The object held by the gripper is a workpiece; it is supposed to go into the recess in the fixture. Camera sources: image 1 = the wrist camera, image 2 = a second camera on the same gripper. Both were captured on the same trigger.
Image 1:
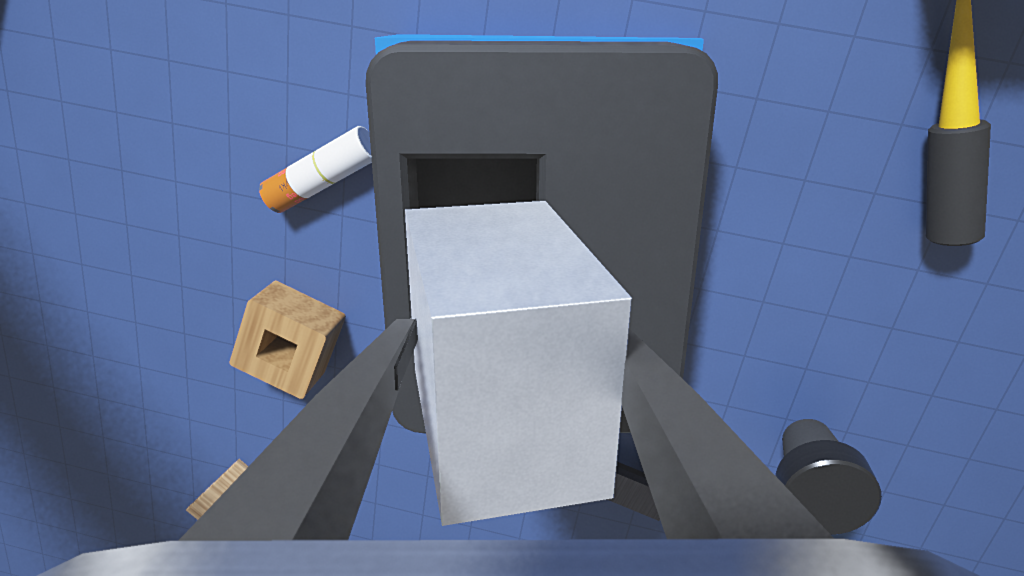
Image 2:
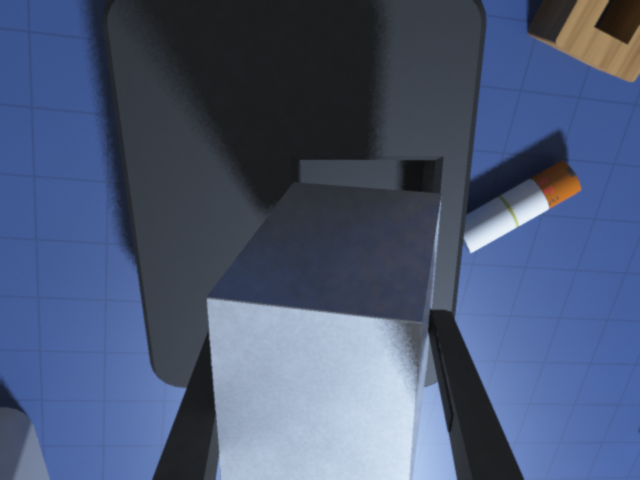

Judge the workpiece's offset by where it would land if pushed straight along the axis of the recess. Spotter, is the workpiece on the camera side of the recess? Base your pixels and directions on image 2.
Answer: Yes

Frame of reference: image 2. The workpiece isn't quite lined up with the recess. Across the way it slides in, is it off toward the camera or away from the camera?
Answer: toward

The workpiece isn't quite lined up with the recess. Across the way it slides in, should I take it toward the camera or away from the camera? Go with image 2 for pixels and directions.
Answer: away

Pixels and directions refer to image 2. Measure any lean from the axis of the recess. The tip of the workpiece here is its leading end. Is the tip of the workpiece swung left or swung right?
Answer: It's swung right.

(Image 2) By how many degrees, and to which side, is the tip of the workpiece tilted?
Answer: 12° to the right

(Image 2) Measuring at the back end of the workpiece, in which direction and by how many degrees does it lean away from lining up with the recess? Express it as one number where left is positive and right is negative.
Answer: +12°

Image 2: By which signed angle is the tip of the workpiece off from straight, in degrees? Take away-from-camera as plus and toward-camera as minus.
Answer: +4°

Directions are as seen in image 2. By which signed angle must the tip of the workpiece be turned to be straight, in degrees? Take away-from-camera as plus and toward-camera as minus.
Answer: -4°

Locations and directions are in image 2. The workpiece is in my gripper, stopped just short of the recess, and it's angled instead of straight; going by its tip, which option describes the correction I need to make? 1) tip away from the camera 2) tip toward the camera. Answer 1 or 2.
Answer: 2

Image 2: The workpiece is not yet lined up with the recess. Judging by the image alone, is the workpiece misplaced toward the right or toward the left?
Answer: Toward the left

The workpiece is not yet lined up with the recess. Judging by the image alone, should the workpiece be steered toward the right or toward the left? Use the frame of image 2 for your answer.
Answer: Toward the right
